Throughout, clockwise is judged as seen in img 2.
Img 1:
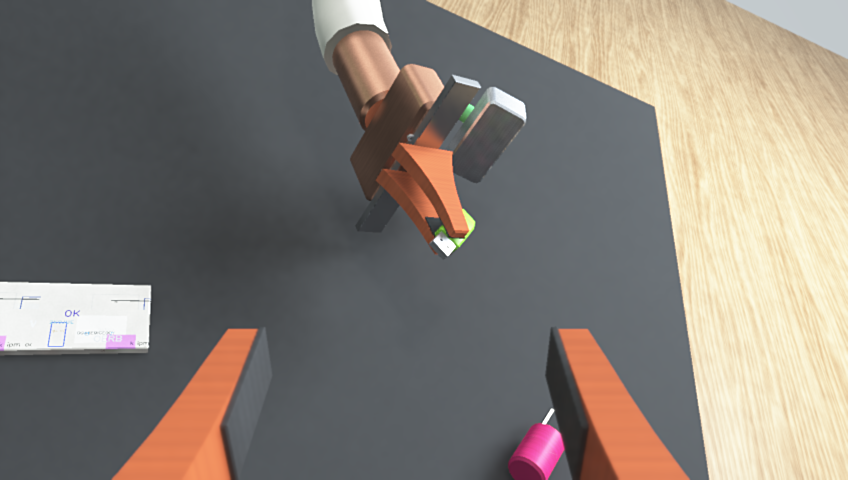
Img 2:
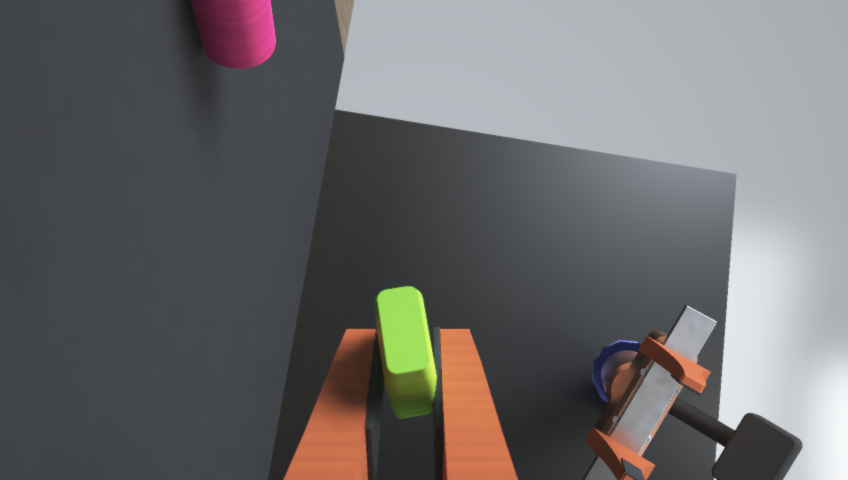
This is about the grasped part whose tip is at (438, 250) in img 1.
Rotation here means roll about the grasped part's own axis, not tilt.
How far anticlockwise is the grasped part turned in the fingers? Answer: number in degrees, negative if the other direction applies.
10
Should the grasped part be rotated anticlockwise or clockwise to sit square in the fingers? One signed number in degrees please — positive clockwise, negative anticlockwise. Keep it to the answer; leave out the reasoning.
10
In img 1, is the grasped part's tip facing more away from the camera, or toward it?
toward
